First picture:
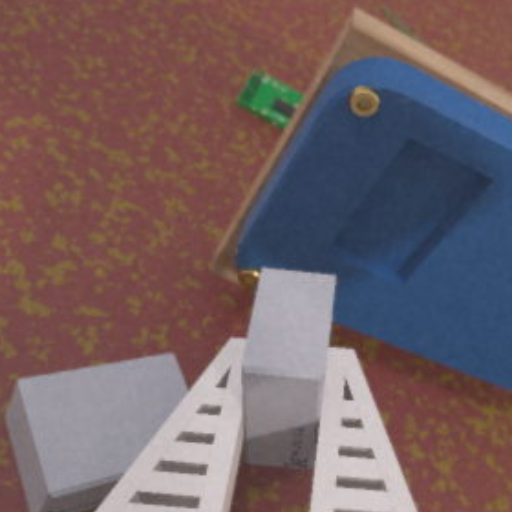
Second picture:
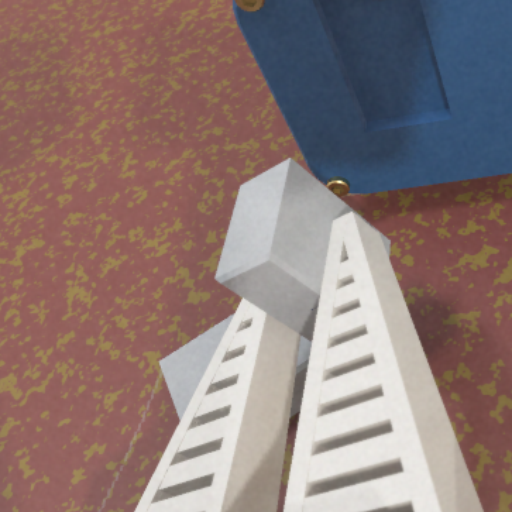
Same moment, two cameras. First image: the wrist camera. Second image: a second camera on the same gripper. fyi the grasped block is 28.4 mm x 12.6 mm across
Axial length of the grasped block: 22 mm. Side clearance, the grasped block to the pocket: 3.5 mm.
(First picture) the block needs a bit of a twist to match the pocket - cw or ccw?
cw
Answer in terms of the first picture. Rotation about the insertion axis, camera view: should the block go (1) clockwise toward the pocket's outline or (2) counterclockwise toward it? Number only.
1
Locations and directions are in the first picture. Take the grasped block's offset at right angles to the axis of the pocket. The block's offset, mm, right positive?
-19 mm
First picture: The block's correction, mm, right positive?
19 mm
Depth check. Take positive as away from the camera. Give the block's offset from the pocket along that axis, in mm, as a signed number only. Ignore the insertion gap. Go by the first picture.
+5
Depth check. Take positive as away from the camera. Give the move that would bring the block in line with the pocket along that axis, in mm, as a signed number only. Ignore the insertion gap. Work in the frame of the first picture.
-5
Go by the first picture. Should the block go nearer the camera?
Yes
